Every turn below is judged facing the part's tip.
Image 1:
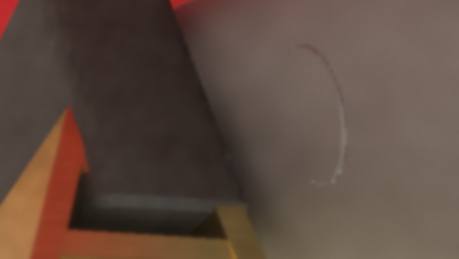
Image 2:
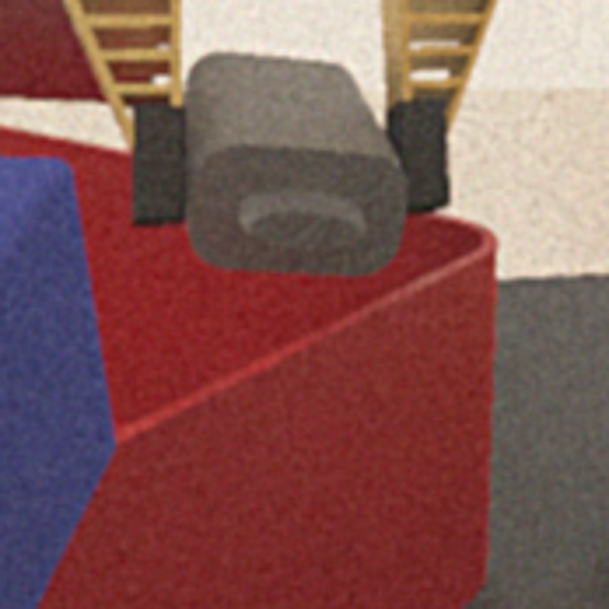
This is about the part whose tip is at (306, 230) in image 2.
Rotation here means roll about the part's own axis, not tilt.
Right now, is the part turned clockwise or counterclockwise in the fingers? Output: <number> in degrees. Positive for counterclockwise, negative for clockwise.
-7

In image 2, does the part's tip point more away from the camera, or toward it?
Toward
